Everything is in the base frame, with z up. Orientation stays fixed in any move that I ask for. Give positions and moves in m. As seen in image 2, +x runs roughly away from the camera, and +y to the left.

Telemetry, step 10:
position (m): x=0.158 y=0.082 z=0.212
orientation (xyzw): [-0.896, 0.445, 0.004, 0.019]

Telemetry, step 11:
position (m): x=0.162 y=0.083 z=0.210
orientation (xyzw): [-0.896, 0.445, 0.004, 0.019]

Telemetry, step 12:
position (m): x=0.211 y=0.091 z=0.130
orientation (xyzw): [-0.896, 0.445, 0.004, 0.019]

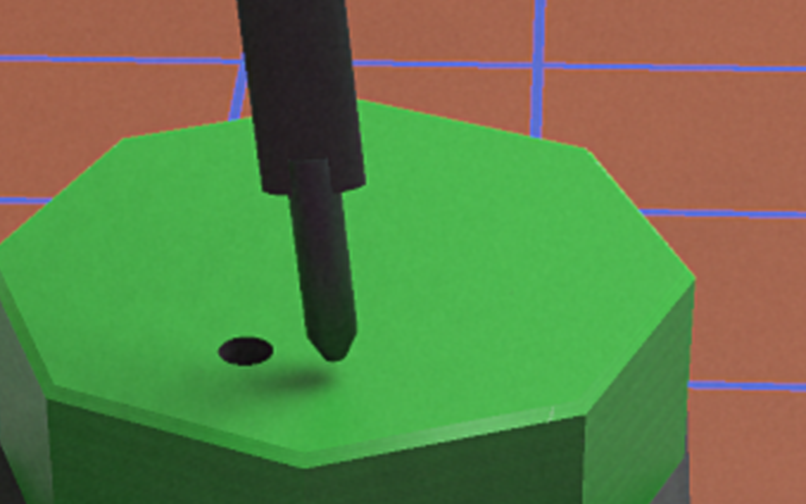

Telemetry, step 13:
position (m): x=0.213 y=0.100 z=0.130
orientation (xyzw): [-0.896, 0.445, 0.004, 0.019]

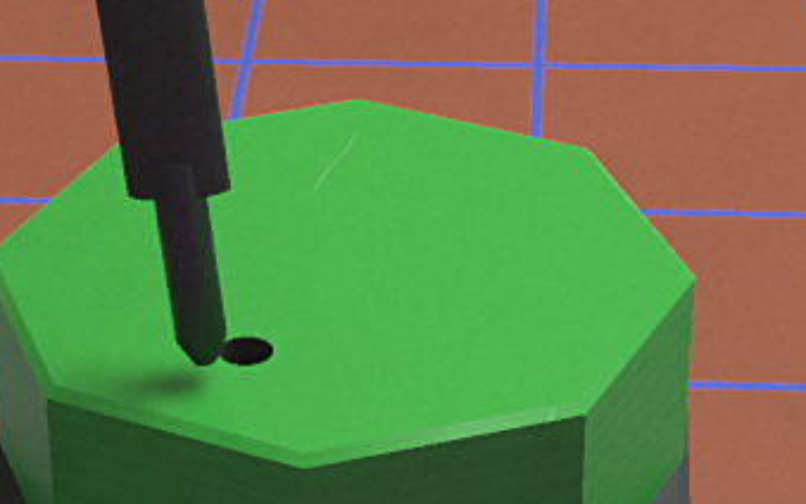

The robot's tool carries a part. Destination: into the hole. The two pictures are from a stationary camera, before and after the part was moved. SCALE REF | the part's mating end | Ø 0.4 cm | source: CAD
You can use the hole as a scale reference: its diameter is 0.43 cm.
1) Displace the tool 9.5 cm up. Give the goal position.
x=0.213 y=0.100 z=0.225

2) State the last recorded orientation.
[-0.896, 0.445, 0.004, 0.019]

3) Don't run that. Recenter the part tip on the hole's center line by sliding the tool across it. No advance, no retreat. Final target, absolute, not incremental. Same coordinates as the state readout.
x=0.217 y=0.096 z=0.130

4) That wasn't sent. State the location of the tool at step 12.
x=0.211 y=0.091 z=0.130
